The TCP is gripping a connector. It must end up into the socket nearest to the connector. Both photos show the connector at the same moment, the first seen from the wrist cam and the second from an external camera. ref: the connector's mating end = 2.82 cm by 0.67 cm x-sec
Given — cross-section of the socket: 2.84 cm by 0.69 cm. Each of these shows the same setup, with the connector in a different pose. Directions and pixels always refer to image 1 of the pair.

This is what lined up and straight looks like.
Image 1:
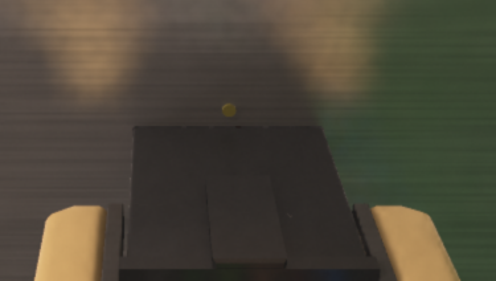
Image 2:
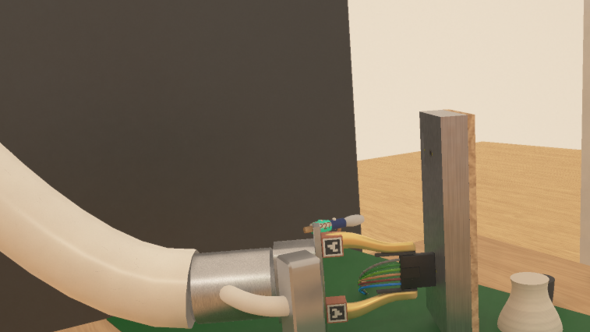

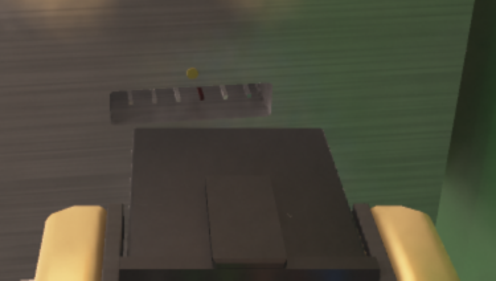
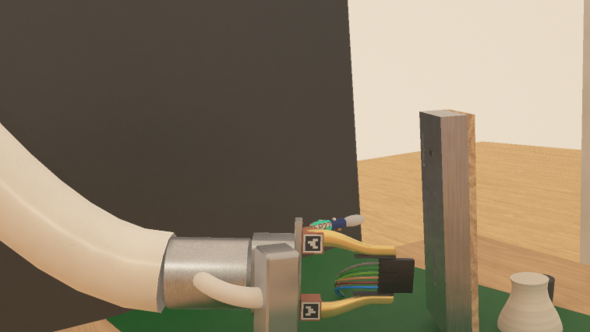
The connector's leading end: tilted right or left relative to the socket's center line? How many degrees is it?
5.6° right
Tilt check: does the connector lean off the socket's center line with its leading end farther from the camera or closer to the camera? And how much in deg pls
1.9° farther
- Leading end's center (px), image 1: [227, 145]
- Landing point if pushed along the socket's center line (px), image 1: [206, 78]
